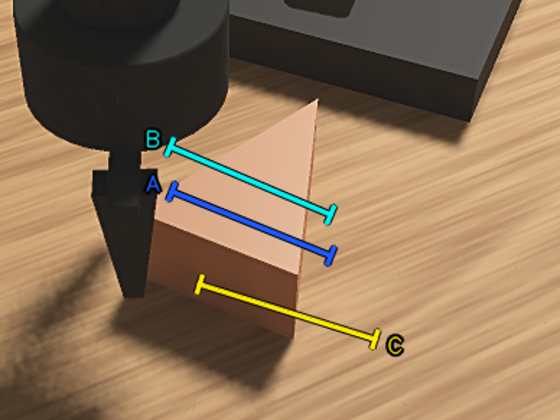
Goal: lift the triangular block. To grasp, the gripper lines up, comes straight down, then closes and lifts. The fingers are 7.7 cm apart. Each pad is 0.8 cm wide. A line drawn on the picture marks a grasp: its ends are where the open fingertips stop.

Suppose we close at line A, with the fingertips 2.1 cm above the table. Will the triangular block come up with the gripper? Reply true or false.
true
